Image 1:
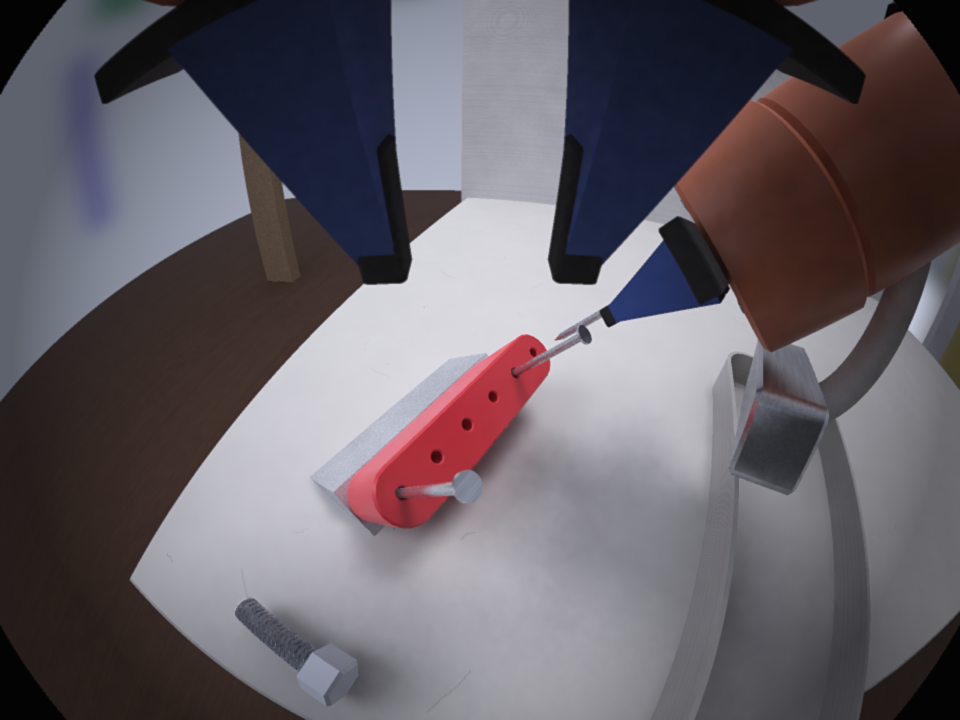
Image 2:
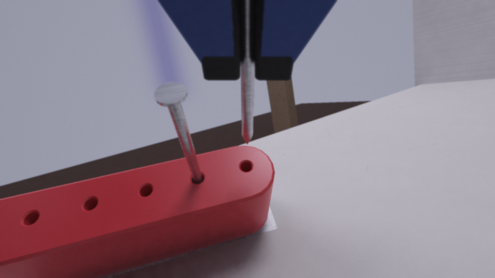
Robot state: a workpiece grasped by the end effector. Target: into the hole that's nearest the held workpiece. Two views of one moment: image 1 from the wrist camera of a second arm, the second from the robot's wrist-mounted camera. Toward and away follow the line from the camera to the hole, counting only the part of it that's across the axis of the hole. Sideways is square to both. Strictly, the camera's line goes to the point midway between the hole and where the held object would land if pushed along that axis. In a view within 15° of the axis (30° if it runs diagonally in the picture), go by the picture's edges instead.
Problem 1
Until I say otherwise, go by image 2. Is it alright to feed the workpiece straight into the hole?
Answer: Yes. It's lined up and straight, so guide it straight in.

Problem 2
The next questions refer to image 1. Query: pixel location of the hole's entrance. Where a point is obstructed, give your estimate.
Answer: [534, 352]

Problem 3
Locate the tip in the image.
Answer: [554, 340]

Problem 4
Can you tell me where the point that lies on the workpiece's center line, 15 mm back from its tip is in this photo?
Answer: [579, 325]

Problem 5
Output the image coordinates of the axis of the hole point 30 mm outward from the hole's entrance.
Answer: [581, 324]

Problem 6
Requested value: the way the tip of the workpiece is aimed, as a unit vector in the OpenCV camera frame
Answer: [-0.55, 0.36, 0.75]

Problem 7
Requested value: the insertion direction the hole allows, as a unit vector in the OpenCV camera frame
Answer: [-0.55, 0.37, 0.75]

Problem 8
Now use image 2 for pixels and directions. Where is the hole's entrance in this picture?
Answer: [246, 166]

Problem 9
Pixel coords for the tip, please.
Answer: [247, 143]

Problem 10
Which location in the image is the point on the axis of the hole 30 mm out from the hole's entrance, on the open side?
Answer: [245, 107]

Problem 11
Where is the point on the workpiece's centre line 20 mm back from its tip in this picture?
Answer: [247, 98]

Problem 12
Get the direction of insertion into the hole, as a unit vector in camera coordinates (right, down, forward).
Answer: [0.00, 0.61, 0.79]

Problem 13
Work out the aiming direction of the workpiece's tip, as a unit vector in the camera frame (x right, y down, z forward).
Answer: [0.00, 0.61, 0.79]

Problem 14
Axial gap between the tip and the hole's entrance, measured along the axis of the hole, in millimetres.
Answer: 13.6 mm

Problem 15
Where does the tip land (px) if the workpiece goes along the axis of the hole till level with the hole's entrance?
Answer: [247, 166]

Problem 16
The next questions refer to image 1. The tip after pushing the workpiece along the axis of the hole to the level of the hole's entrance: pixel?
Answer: [534, 352]

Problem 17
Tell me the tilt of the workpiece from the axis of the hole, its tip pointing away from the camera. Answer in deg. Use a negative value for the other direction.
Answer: 0
